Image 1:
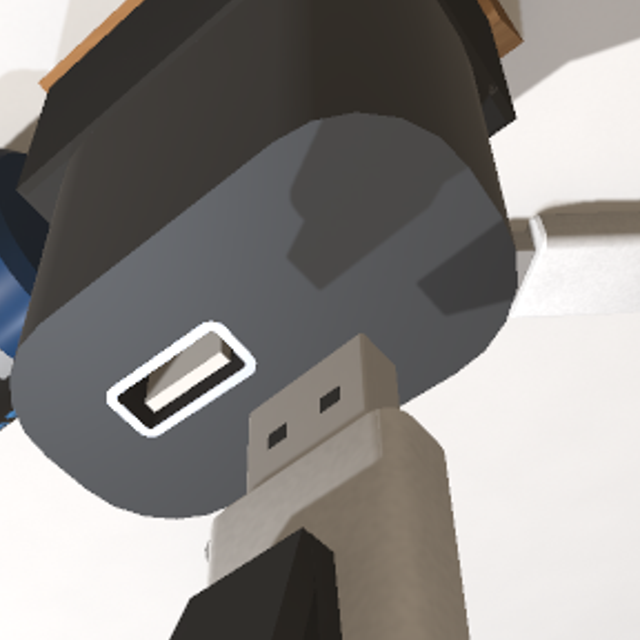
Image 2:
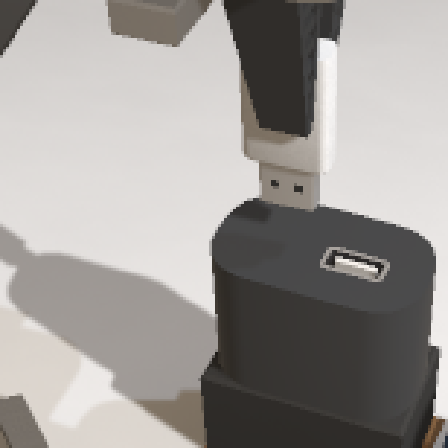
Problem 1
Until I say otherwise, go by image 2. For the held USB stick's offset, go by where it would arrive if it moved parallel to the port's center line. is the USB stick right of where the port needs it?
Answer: no

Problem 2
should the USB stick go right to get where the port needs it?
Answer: yes

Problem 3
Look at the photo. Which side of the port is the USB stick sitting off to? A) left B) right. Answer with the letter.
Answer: A

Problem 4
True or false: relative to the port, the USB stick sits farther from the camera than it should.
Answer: True

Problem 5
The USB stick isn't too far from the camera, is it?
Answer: Yes, it is.

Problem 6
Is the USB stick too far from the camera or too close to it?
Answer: Too far from the camera, by 7 mm.

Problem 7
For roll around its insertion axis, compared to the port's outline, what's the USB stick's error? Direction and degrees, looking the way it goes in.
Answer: Counterclockwise 4°
